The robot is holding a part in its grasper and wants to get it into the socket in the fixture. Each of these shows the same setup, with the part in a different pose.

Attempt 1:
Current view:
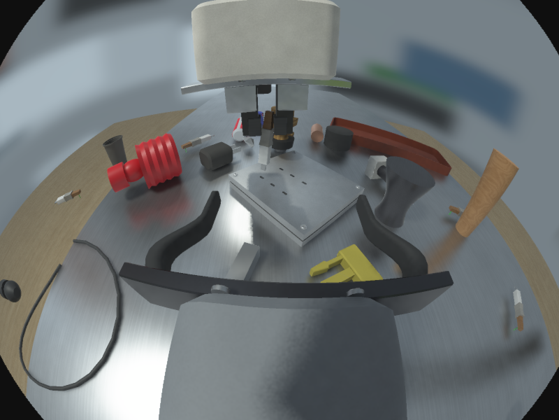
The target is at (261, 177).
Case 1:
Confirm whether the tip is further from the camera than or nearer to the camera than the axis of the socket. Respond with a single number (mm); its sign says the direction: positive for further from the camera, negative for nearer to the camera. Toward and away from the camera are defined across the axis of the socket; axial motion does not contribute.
0
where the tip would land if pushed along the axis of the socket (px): (263, 177)
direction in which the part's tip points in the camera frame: [-0.14, 0.77, 0.63]

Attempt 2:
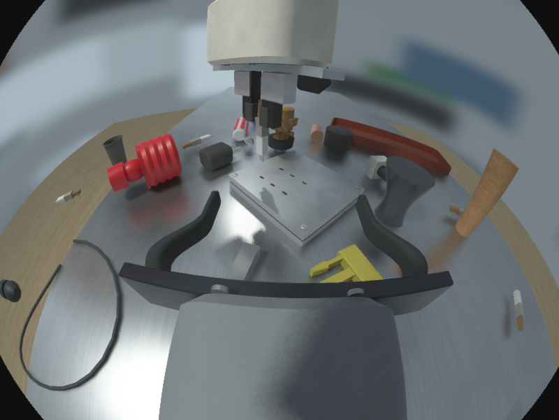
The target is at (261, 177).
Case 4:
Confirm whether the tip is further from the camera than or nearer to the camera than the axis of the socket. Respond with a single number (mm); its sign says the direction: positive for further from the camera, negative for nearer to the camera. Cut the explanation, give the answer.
0
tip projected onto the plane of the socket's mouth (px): (261, 177)
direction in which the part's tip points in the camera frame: [-0.06, 0.74, 0.67]

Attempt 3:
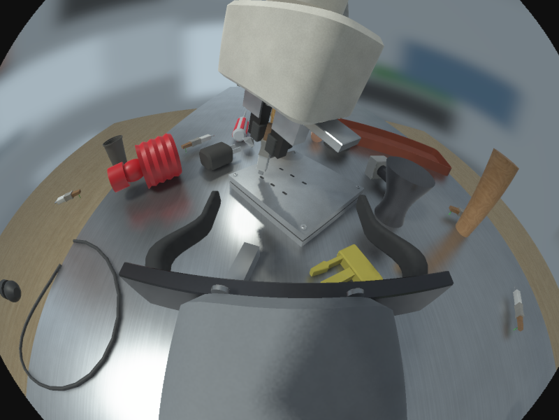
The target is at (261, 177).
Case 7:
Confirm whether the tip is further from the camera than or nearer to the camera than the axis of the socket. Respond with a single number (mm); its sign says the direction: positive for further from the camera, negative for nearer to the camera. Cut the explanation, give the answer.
1
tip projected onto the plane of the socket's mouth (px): (260, 176)
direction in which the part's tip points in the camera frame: [-0.23, 0.55, 0.80]

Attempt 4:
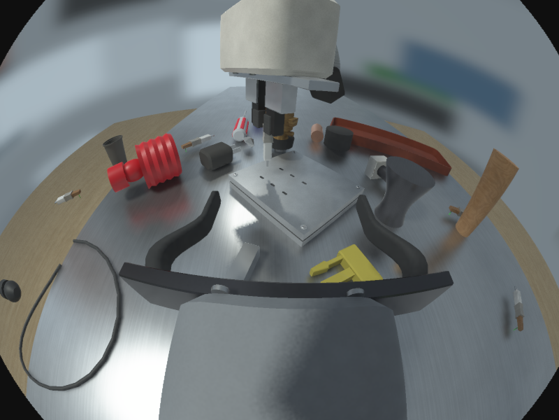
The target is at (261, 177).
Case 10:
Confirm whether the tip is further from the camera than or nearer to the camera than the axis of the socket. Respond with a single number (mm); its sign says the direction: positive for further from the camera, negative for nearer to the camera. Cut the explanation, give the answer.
4
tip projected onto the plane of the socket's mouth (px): (266, 175)
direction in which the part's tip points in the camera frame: [-0.06, 0.74, 0.67]

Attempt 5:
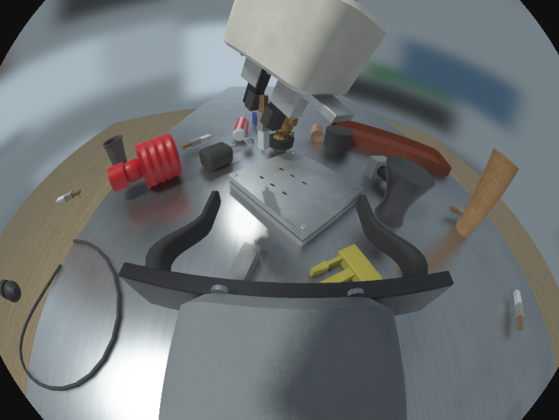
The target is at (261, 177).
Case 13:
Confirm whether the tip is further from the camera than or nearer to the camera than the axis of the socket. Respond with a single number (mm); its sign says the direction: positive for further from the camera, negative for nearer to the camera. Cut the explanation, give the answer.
5
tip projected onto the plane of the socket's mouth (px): (263, 174)
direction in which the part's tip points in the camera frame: [-0.05, 0.73, 0.69]

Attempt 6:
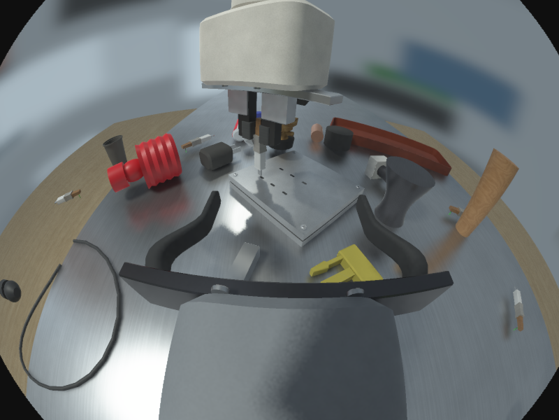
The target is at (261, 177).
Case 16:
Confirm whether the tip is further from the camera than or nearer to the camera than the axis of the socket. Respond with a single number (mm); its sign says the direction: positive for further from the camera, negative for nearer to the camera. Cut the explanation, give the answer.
2
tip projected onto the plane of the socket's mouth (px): (259, 176)
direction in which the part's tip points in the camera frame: [-0.06, 0.74, 0.67]
